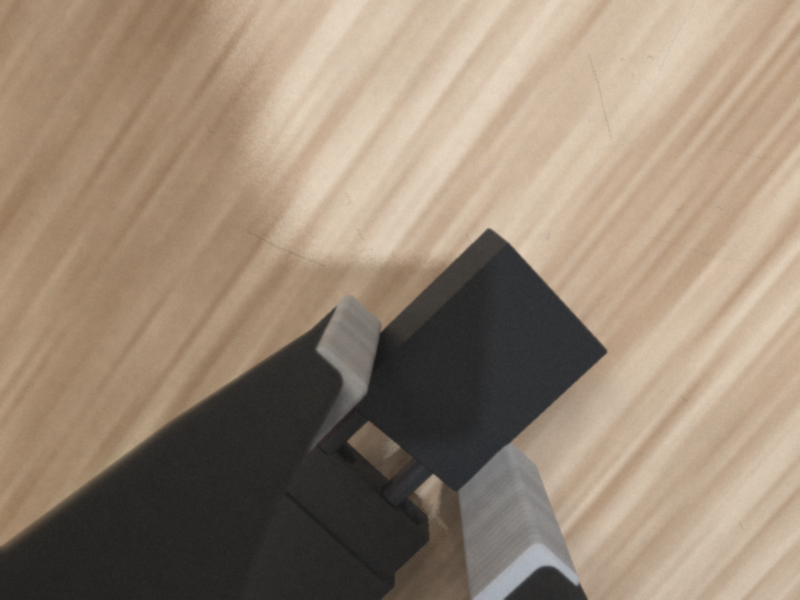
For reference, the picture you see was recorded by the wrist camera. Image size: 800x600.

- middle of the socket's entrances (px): x=377, y=481
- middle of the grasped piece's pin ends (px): x=355, y=473
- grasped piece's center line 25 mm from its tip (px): x=443, y=390
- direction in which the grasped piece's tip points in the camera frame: [-0.71, 0.69, 0.10]
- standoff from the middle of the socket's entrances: 0.5 mm
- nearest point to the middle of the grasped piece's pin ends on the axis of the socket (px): x=378, y=479
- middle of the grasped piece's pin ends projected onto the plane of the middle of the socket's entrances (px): x=354, y=475
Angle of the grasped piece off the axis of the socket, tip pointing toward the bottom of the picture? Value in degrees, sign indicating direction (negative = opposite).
-0.7
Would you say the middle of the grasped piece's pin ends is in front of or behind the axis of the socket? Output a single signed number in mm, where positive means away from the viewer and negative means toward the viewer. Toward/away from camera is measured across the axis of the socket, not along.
-8.1
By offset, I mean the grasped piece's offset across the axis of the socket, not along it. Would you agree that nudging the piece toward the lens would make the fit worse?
Yes
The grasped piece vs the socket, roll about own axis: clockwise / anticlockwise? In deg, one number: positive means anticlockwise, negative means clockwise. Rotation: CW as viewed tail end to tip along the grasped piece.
16.8
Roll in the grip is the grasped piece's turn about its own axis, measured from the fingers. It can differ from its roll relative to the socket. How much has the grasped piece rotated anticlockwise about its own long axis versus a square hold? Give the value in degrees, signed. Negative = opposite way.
16.9
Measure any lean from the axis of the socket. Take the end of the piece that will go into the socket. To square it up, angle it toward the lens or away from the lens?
Away from the lens
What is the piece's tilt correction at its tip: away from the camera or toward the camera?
The tip needs 2.1° away from the camera.
